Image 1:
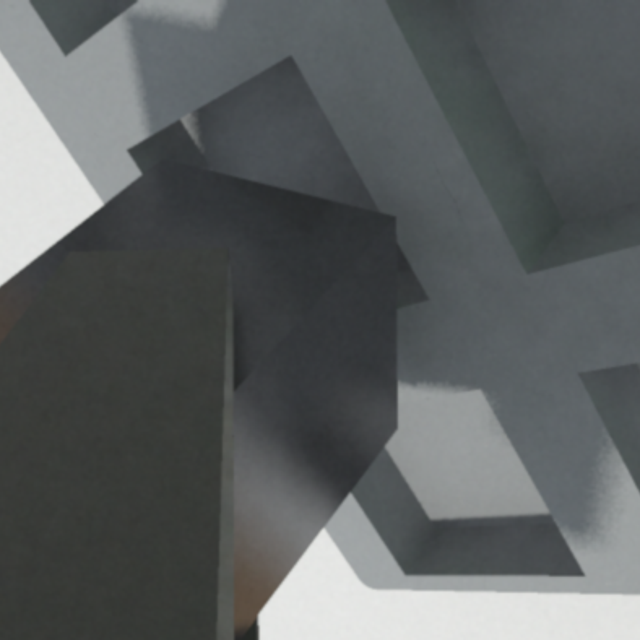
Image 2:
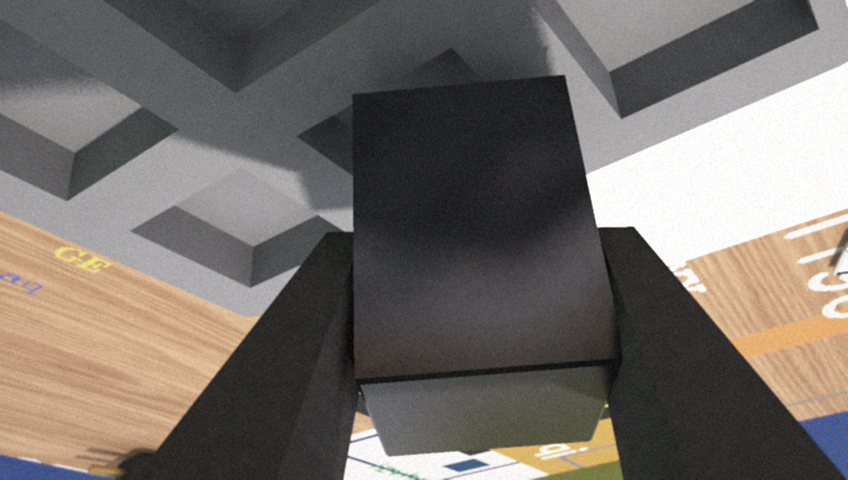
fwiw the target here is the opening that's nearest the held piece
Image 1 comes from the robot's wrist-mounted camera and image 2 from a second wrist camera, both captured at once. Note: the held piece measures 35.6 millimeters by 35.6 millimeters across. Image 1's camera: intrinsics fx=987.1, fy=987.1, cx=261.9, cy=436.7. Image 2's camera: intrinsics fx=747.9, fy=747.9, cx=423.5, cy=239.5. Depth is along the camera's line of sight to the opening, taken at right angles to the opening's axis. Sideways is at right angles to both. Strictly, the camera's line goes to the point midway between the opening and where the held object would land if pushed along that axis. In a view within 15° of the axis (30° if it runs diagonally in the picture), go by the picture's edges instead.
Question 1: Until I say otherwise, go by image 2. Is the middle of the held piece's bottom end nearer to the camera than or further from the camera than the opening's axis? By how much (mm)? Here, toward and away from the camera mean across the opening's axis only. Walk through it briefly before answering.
Image 2: leading end at [460, 148], opening at [427, 143]
Image 1: leading end at [286, 295], opening at [270, 221]
Let g be the gap along the axis, d the offset away from image 2's camera, and s the offset to the right in image 2
s ≈ 6.4 mm
In image 2 it looks 1.3 mm out along the axis: 0.78 g + 0.63 d - 0.02 s = 1.3
In image 1 it looks 9.1 mm across the axis (down is positive): -0.72 d + 0.69 s = 9.1
Solving: g = 7.1 mm, d = -6.5 mm
So: 6.5 mm nearer
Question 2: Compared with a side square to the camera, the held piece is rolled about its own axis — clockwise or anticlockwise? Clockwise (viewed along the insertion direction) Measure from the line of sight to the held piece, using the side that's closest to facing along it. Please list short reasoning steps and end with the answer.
Across its leading end, its midline runs from [370, 156] to [552, 140]
Square to the camera, that would run from [370, 158] to [552, 137]
So it's rolled about 2° clockwise
So: clockwise
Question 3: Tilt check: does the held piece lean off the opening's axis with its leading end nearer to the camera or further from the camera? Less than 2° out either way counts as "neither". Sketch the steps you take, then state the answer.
If it were straight, the held piece would be seen about 51° from end-on
It's seen about 51° from end-on
Its back end leans 51 - 51 = 0°
So: neither
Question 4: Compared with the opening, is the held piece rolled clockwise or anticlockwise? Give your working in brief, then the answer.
Across its leading end, its midline runs from [370, 156] to [552, 140]
Matched to the opening, that would run from [388, 183] to [541, 108]
So it's rolled about 32° clockwise
So: clockwise
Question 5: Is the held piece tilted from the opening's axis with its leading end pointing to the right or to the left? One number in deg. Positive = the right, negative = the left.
0
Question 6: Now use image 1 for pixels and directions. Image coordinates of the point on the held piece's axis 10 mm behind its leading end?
[247, 335]
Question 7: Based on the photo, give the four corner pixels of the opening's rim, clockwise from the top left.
[126, 149], [291, 54], [429, 300], [254, 346]
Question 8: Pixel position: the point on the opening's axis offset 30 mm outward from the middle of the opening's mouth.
[142, 340]
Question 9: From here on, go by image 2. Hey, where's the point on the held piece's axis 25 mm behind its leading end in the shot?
[473, 263]
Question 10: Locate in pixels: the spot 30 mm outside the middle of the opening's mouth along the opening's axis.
[437, 274]
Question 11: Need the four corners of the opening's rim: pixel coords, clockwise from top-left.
[295, 136], [451, 47], [551, 151], [408, 215]
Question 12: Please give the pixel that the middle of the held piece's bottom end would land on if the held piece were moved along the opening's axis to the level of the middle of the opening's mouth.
[457, 119]
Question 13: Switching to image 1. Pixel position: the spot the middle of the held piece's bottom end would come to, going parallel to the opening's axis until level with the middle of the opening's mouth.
[312, 268]
